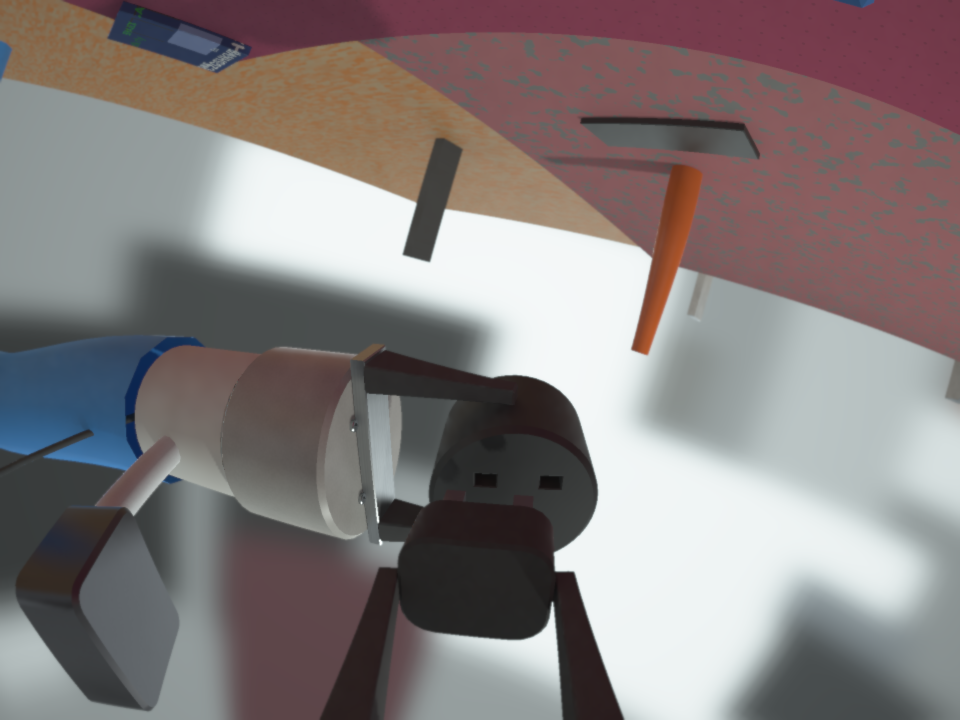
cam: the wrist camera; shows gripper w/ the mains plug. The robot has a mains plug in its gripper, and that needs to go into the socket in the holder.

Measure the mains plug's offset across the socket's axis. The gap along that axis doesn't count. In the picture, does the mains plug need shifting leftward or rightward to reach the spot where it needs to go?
It needs shifting rightward.

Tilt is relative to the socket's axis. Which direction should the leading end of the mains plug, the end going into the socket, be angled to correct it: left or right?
left

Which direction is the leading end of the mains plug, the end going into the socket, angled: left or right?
right

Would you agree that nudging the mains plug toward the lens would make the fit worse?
No

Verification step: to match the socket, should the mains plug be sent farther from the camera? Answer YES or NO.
NO

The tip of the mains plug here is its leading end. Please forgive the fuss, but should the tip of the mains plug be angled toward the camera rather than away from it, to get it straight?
Yes

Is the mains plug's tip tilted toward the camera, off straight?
No.
